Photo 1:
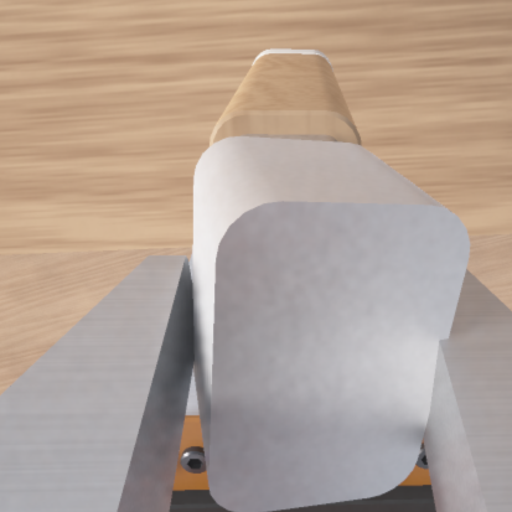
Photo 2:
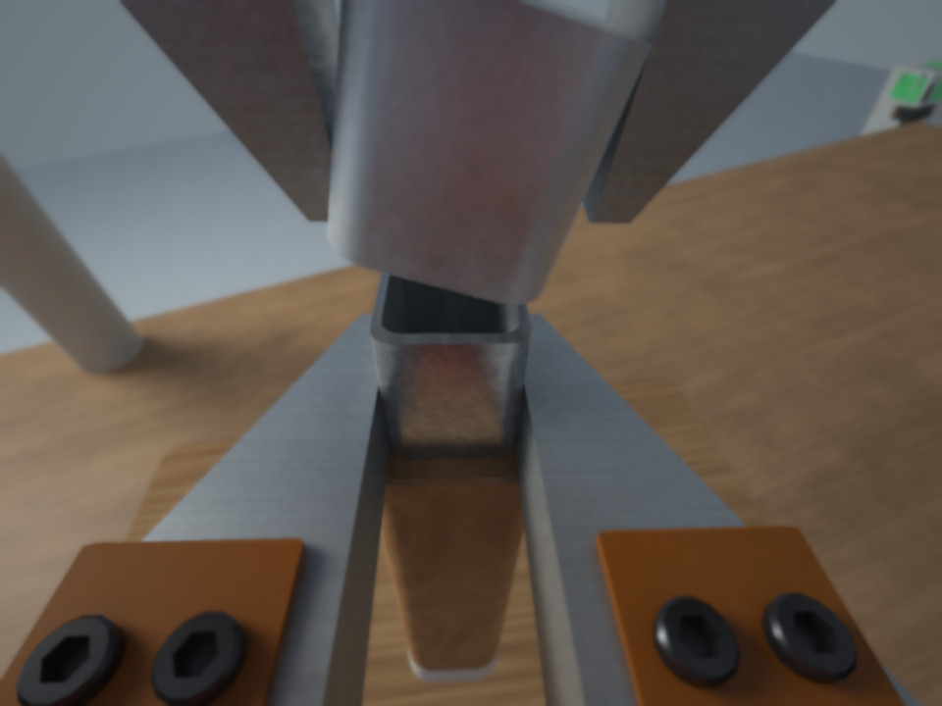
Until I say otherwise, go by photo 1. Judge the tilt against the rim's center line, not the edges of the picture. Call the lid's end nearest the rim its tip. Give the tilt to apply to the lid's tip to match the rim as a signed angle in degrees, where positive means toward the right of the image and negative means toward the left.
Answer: +13°

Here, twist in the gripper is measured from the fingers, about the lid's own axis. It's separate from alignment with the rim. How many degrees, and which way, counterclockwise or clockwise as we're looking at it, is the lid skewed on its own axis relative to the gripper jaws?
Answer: 6 degrees clockwise

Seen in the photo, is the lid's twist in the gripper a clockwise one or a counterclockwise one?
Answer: It's a clockwise twist.

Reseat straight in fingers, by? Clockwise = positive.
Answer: -6°

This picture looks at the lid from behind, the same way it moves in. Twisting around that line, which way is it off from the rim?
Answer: Clockwise.

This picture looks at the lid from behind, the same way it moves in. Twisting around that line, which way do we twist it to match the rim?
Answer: Counterclockwise.

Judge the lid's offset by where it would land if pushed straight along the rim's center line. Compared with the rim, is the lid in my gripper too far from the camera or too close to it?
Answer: It's too close to the camera.

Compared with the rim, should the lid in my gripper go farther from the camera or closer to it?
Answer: It should go farther from the camera.
